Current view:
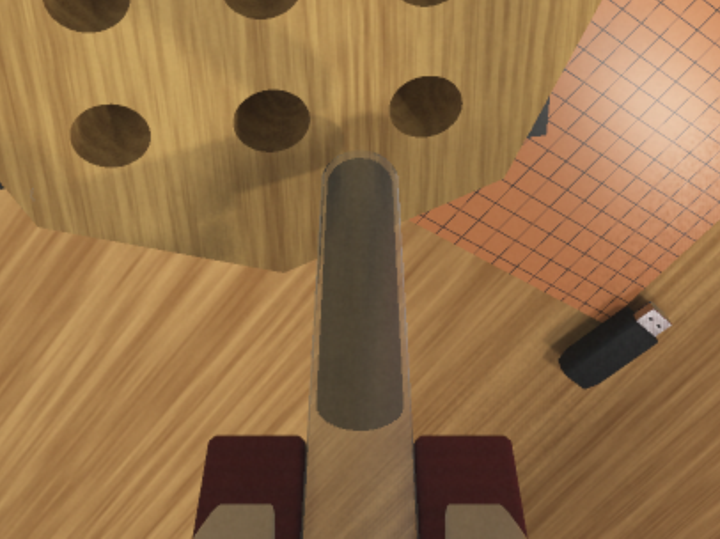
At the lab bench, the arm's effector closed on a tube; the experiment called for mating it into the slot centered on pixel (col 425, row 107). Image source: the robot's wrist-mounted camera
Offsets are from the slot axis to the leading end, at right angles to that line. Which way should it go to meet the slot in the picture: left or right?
Right
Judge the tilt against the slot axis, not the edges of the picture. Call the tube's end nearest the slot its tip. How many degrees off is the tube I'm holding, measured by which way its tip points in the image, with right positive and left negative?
7°
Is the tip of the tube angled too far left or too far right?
Too far right
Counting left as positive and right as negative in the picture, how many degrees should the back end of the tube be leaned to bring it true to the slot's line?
-7°
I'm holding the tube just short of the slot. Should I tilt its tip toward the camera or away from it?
Away from the camera.
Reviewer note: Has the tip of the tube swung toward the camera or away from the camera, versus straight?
The tip has swung 4° toward the camera.
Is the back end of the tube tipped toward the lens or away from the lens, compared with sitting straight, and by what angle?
Away from the lens, 4°
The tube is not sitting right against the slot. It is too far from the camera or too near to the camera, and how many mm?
Too far from the camera, by 1.7 mm.
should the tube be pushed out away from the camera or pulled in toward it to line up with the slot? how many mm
pulled in toward the camera, 1.7 mm
